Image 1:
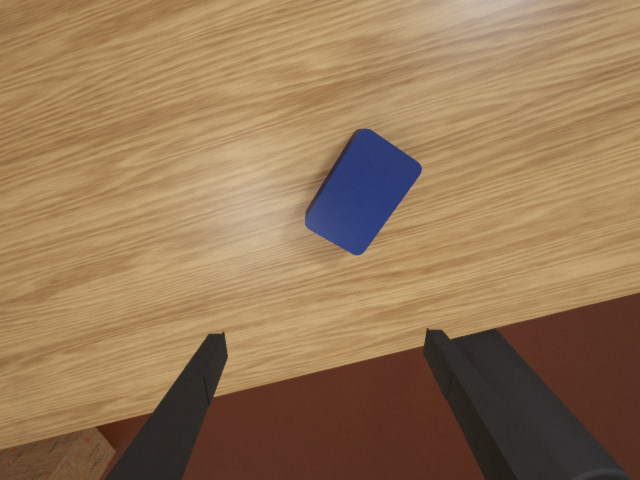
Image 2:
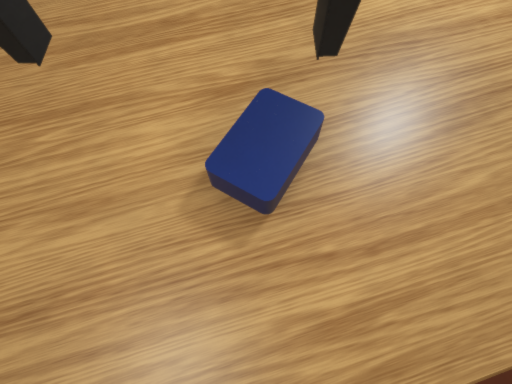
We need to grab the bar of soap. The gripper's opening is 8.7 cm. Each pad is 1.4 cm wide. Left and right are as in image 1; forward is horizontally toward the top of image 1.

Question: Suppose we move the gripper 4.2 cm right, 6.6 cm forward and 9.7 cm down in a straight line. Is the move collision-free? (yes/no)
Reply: yes
